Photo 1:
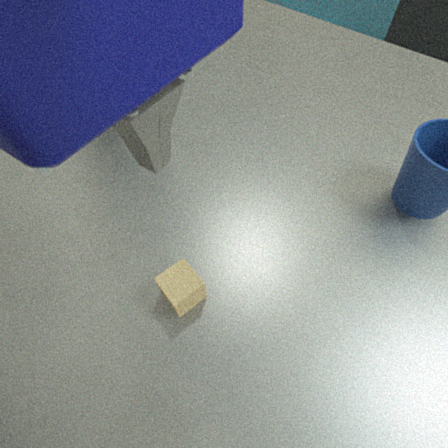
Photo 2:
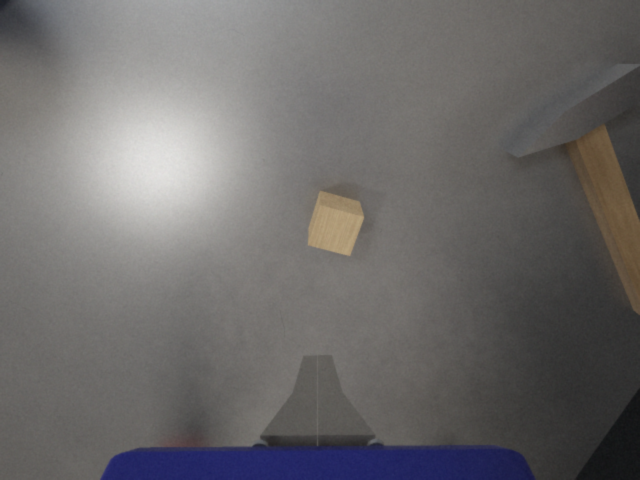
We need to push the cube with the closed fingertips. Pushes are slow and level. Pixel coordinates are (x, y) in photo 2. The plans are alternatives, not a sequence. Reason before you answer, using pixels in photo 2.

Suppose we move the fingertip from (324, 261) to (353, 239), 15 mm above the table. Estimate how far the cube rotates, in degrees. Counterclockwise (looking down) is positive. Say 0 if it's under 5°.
Center of mass: (334, 222)
Looking along the push, its line passes 22 mm right of the center of mass.
Pushing on the right turns it counterclockwise.
Answer: 36

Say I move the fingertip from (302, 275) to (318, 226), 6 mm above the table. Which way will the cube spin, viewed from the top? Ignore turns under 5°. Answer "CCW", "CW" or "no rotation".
Center of mass: (334, 222)
Looking along the push, its line passes 10 mm left of the center of mass.
Pushing on the left turns it clockwise.
Answer: CW

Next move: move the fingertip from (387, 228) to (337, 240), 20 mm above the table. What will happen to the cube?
Center of mass: (334, 222)
Looking along the push, its line passes 14 mm left of the center of mass.
Pushing on the left turns it clockwise.
Answer: It slides, and turns clockwise by about 25° (seen from above).
